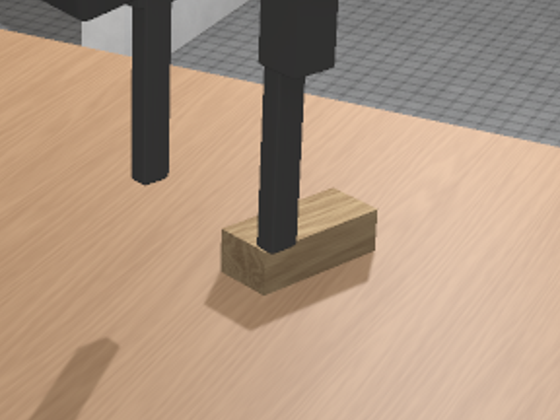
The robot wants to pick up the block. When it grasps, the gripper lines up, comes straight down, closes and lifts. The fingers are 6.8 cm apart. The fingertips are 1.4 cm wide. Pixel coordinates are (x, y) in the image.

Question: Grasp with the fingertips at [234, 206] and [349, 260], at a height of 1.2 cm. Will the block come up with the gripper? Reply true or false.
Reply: true
